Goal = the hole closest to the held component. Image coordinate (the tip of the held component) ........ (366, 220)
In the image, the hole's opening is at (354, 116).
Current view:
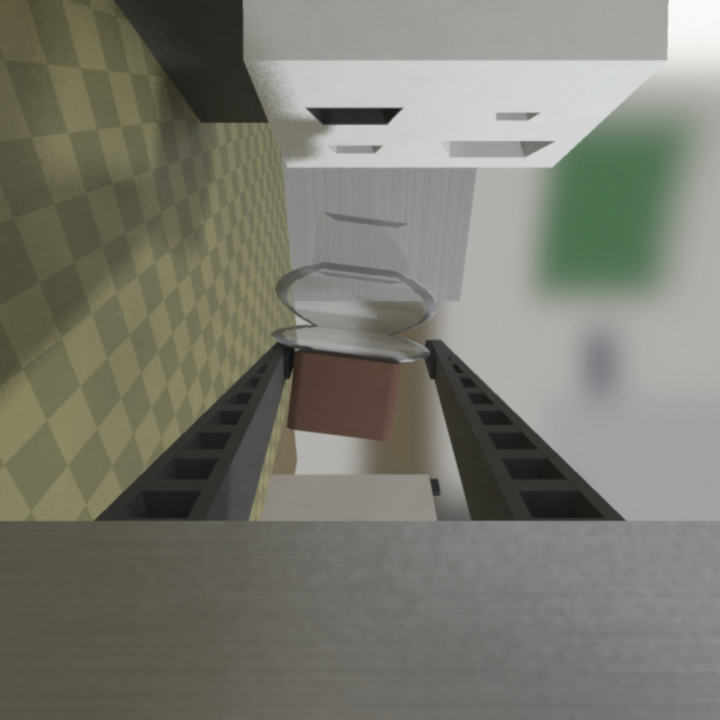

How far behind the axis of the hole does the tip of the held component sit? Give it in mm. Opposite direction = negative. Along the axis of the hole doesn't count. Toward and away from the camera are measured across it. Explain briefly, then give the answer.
Tip at (366, 220), hole at (354, 116)
Gap along the axis ≈ 42.6 mm
Pushed straight in, it lands at (366, 106)
Its miss has a component of 10.3 px toward the viewer
Scale that way ≈ 1.39 px/mm
Offset = 10.3 / 1.39 = 7.4 mm
Answer: -7.4
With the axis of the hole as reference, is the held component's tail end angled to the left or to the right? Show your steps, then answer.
Tip at (366, 220)
50 mm back along its center line: (350, 351)
If it were straight, that would be at (366, 352)
The difference has a component of 16.3 px to the left
At about 2.6 px/mm, that's 16.3 / 2.6 = 6.3 mm
Its tail end leans asin(6.3 / 50) = 7° that way, so its tip points to the right
Answer: left
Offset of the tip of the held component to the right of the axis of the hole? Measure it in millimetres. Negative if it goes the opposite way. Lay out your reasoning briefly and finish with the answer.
Tip at (366, 220), hole at (354, 116)
Gap along the axis ≈ 42.6 mm
Pushed straight in, it lands at (366, 106)
Its miss has a component of 11.8 px to the right
Scale that way ≈ 2.6 px/mm
Offset = 11.8 / 2.6 = 4.5 mm
Answer: 4.5
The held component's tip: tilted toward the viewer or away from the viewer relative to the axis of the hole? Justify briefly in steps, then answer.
If it were straight, the held component would be seen about 74° from end-on
It's seen about 76° from end-on
Its tail end leans 76 - 74 = 2° away from the viewer, so its tip points toward the viewer
Answer: toward
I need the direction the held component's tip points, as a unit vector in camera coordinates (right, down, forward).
[0.13, -0.99, -0.06]
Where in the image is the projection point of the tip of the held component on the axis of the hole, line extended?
(354, 226)
